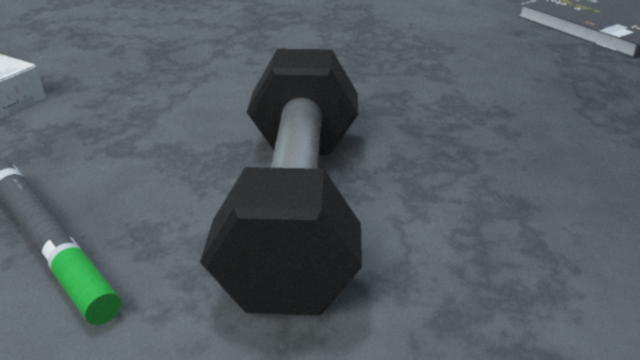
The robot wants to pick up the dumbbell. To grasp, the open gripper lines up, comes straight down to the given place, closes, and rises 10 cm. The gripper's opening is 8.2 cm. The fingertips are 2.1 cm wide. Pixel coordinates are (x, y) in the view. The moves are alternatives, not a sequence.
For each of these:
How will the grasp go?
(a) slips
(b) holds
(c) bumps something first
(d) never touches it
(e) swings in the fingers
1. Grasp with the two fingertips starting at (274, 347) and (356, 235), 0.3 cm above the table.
e
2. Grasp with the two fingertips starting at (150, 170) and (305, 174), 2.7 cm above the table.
c
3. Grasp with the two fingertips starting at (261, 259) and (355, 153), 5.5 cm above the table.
a
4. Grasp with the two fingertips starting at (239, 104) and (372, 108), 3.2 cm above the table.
a
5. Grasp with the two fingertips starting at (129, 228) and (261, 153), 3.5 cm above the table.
c
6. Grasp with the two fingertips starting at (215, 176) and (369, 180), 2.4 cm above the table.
b
